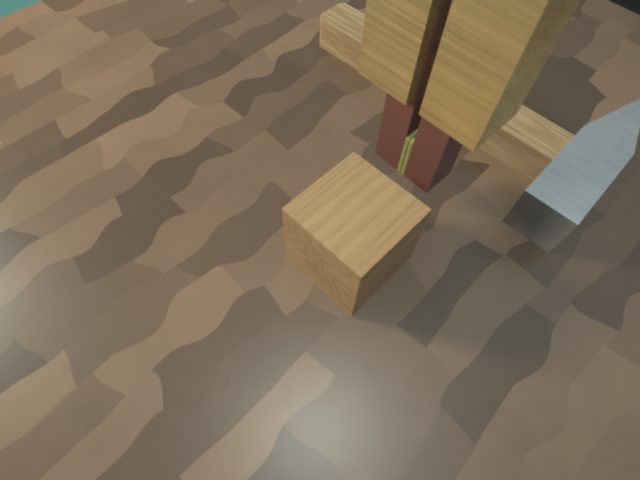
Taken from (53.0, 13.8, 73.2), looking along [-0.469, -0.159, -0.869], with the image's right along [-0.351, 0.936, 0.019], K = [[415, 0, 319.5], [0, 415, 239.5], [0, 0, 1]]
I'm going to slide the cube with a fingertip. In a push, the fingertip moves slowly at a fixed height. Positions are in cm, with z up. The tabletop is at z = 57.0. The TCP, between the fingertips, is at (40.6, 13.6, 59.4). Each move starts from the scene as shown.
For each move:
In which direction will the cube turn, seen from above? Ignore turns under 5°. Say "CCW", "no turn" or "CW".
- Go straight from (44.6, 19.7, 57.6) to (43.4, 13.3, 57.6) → CCW
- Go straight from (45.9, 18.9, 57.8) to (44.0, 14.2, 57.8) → CCW
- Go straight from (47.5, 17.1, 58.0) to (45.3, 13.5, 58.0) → no turn
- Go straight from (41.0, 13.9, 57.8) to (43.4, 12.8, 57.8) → no turn
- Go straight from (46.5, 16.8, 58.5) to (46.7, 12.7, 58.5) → CW
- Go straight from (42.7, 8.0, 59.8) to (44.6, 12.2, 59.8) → no turn
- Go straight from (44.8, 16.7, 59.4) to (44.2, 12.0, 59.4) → CCW
